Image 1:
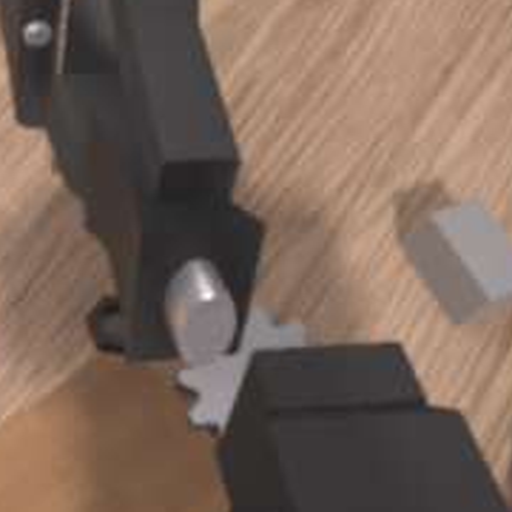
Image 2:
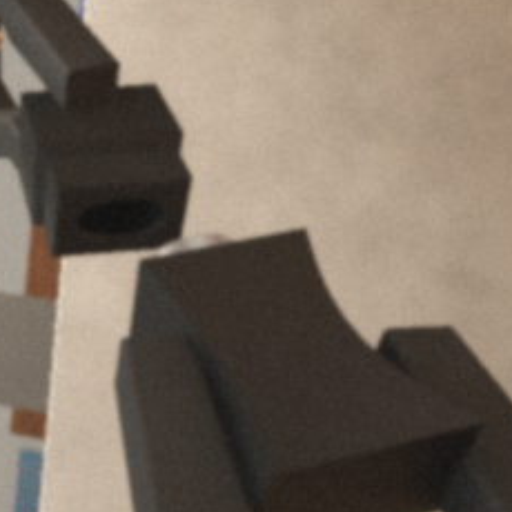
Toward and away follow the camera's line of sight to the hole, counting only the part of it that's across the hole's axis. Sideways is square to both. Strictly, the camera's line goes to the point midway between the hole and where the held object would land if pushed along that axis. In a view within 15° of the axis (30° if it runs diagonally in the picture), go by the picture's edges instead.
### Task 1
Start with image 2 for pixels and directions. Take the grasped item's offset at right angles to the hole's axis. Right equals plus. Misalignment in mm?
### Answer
7.1 mm
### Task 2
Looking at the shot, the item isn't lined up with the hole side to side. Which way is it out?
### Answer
Right
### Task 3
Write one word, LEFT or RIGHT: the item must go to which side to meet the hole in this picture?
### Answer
LEFT
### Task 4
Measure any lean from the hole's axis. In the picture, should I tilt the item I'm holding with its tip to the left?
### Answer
No
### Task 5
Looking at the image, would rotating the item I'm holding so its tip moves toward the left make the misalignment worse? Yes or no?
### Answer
Yes
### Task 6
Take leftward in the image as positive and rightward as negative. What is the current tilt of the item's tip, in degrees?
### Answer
8°
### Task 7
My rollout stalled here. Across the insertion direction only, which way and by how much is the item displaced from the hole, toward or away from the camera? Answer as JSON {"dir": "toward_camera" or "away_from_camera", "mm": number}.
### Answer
{"dir": "toward_camera", "mm": 2.9}
